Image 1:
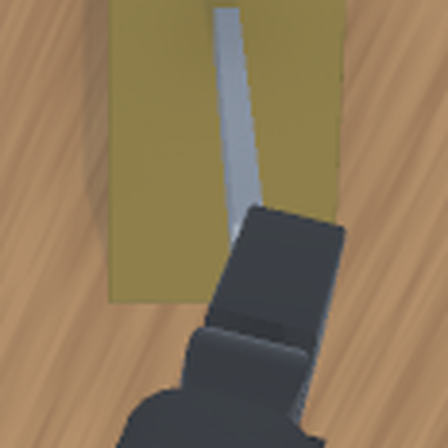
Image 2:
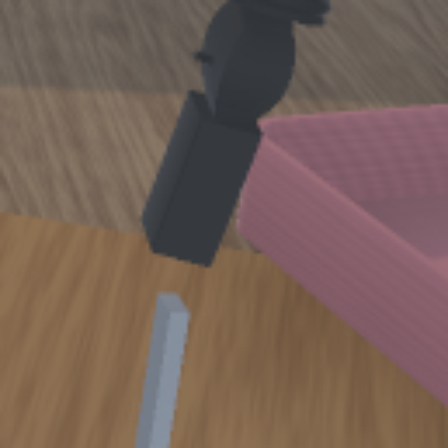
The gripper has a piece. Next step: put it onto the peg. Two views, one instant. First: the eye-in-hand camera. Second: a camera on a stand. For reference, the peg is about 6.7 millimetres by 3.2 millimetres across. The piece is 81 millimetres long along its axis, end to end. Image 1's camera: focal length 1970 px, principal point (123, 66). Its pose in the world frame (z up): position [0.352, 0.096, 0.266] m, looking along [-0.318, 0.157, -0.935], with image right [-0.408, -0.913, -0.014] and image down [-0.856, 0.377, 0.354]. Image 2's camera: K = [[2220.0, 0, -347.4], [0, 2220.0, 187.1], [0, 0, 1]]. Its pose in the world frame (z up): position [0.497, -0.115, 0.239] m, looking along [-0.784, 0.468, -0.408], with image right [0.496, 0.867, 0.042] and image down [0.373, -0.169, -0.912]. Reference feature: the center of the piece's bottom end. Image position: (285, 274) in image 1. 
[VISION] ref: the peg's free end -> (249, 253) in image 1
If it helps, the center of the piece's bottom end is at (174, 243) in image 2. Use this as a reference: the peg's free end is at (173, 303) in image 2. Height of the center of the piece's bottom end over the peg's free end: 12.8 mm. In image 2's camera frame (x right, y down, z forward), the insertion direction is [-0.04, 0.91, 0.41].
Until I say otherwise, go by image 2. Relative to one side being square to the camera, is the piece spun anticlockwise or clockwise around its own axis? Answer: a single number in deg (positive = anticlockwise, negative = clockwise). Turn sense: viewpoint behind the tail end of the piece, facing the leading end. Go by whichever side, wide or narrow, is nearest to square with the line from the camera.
17
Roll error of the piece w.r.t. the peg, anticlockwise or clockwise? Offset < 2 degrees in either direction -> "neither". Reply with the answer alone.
clockwise
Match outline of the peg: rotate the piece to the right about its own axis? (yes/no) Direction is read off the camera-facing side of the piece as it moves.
yes
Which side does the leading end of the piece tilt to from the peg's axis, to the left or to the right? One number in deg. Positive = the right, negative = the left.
-11
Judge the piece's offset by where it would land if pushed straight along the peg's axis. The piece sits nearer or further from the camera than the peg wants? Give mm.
Nearer, 4.8 mm.
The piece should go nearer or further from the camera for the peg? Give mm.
Further, 4.8 mm.
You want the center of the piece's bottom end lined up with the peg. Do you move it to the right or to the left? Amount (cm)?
right, 0.13 cm
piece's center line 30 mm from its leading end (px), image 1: (235, 425)
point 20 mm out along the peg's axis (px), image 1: (258, 347)
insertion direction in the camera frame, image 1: [0.01, -0.35, 0.94]
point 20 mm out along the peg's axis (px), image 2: (191, 191)
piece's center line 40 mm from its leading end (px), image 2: (264, 11)
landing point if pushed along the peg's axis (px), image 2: (163, 315)
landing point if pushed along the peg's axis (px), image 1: (278, 219)
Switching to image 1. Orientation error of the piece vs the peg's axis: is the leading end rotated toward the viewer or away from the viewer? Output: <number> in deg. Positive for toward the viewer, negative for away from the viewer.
-3
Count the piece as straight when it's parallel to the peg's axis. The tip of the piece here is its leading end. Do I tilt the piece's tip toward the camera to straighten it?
Yes.
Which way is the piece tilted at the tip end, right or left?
Right
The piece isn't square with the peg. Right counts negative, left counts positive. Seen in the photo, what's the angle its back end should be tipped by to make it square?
-11°
